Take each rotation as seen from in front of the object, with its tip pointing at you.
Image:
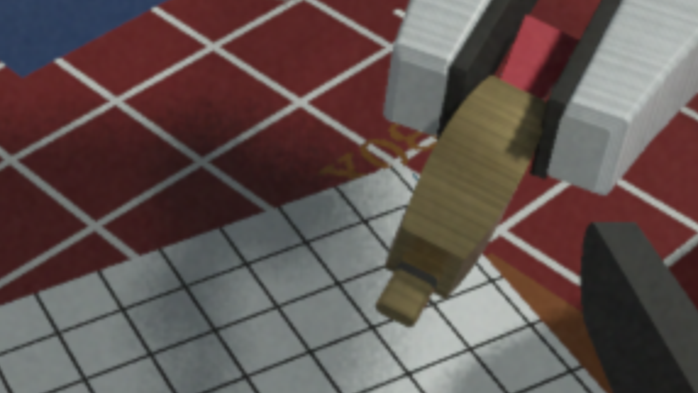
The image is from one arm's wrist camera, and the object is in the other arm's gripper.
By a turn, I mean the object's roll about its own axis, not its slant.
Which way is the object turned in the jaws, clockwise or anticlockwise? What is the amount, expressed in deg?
Clockwise, 10°
